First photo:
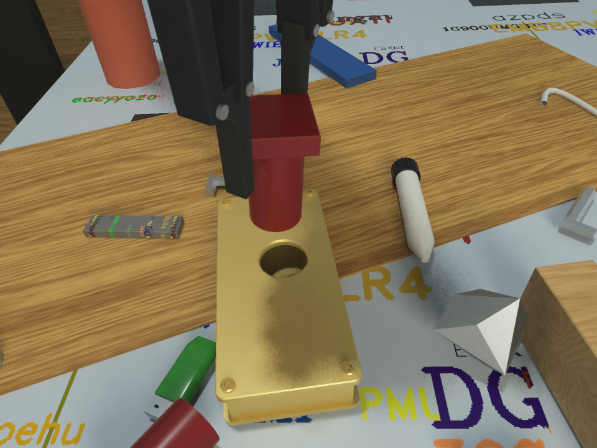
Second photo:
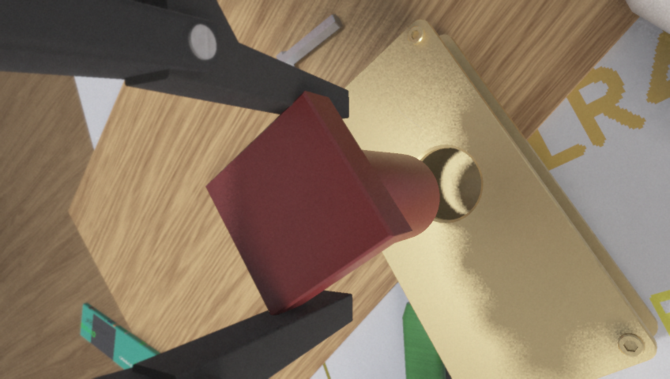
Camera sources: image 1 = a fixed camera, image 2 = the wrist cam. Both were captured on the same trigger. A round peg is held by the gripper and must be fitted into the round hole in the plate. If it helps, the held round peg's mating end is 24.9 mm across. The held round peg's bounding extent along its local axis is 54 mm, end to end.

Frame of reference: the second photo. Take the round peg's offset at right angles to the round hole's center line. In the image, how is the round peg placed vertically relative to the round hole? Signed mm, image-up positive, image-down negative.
-3.2 mm
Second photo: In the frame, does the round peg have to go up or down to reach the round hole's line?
It has to go up in the frame.
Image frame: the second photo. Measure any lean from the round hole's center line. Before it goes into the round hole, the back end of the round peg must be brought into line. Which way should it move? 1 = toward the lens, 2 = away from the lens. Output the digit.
2
